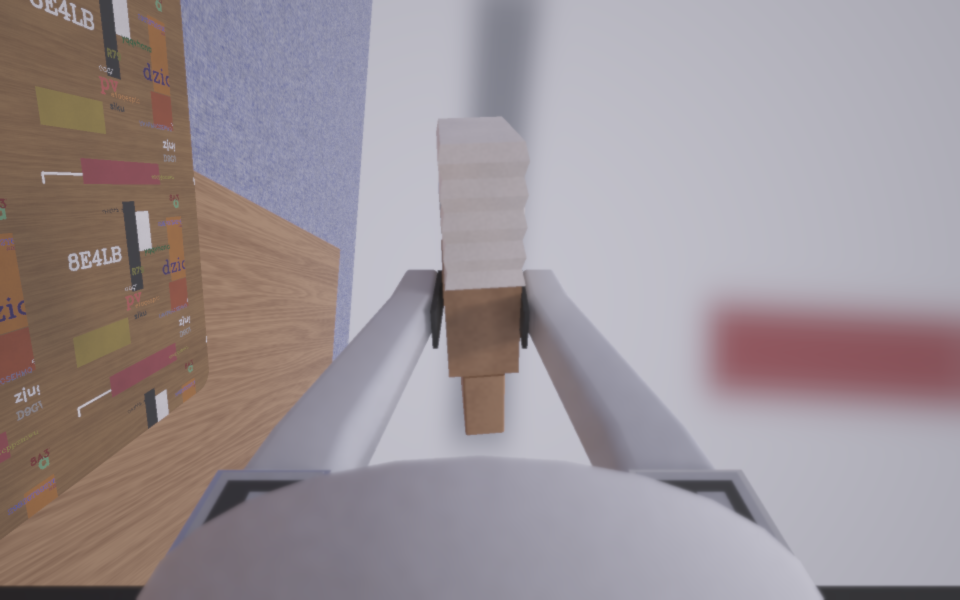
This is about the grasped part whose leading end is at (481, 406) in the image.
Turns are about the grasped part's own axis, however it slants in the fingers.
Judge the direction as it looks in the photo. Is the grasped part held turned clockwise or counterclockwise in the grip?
Counterclockwise

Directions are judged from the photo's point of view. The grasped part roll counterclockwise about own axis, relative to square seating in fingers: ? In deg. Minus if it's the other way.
5

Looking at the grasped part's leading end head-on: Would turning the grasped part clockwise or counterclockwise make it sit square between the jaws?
Counterclockwise

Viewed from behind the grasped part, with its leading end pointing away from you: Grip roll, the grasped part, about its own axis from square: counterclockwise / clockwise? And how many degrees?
5° counterclockwise
